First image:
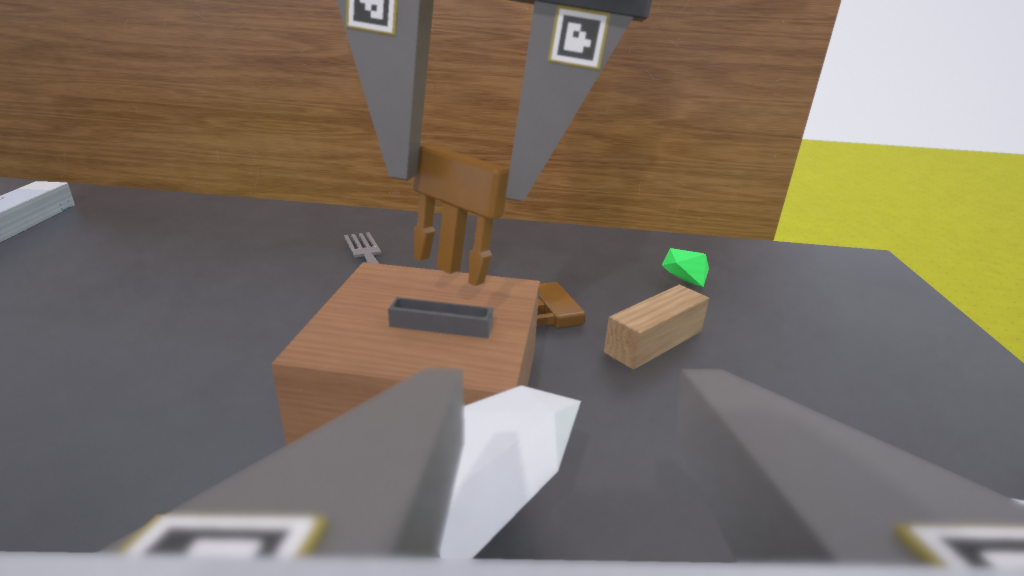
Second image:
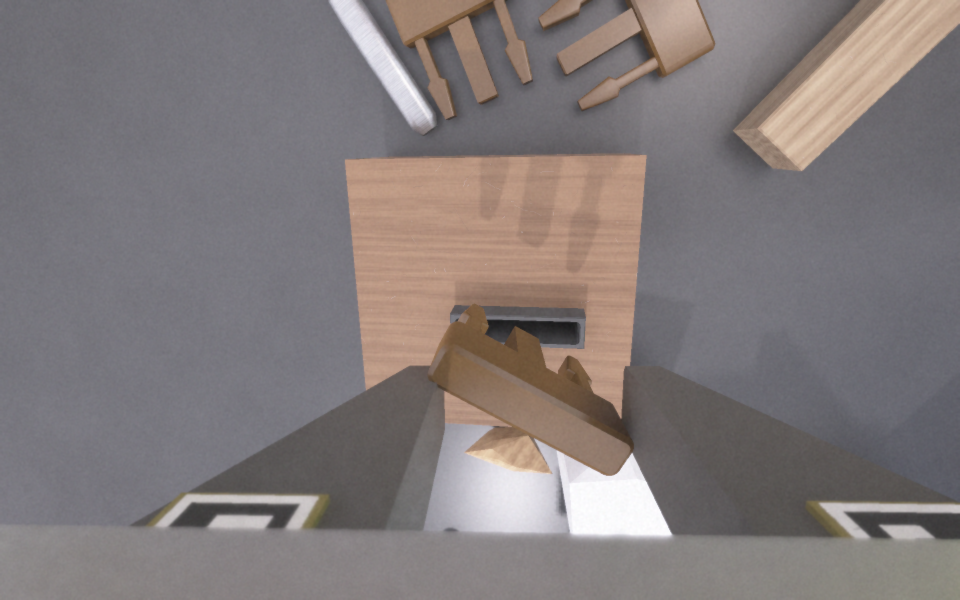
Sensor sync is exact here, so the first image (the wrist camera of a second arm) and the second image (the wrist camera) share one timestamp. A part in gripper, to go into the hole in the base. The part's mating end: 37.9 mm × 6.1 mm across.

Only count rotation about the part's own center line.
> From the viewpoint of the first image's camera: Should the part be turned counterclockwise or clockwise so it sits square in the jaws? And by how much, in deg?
Counterclockwise, 29°
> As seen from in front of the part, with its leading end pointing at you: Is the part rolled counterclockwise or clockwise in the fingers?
Counterclockwise
